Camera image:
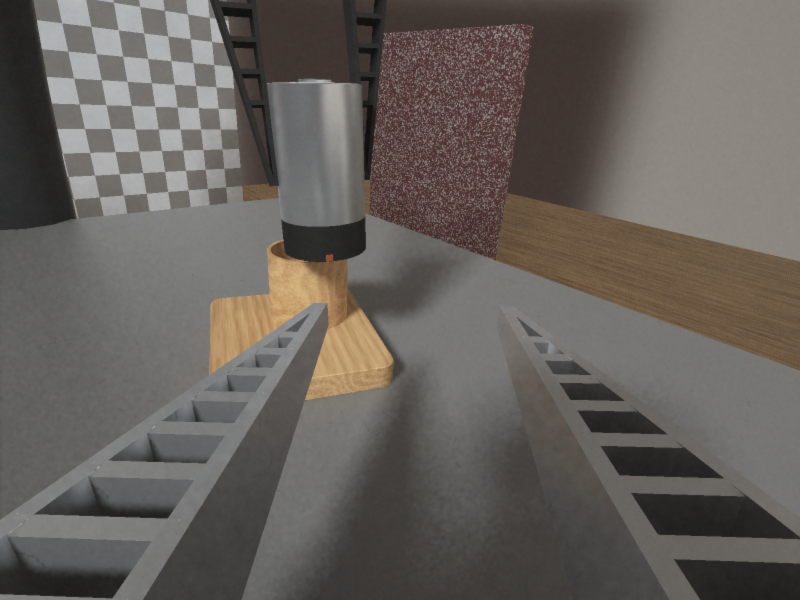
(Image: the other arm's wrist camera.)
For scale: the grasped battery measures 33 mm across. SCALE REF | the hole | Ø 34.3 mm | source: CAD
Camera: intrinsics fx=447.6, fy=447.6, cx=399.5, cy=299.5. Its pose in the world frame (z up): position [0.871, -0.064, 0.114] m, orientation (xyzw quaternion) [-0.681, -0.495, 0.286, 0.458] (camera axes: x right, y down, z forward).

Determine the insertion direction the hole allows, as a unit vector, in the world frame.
[0.00, 0.00, -1.00]
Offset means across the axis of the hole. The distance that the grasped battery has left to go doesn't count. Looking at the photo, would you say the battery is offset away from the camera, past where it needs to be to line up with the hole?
No
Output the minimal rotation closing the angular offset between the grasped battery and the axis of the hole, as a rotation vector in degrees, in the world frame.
[-3, 1, 0]
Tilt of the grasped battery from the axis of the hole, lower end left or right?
right
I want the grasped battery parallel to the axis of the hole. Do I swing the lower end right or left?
left
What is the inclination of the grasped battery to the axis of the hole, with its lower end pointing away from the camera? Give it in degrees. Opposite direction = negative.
-0.6
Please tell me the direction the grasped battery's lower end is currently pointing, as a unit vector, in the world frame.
[0.02, 0.05, -1.00]
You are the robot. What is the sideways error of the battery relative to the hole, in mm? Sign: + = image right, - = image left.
+7.7 mm
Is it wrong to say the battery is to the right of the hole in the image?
No
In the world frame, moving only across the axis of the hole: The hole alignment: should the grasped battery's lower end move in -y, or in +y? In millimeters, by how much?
-y, 2.3 mm
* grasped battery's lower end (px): (325, 248)
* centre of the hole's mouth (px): (308, 249)
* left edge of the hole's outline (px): (270, 248)
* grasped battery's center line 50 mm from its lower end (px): (317, 117)
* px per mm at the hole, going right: 2.2
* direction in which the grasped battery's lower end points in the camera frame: [-0.01, 0.91, 0.42]
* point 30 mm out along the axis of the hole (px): (306, 184)
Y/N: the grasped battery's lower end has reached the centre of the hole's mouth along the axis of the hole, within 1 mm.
no
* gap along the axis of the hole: 9.8 mm
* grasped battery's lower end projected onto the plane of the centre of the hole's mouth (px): (325, 271)
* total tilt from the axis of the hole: 3.2°
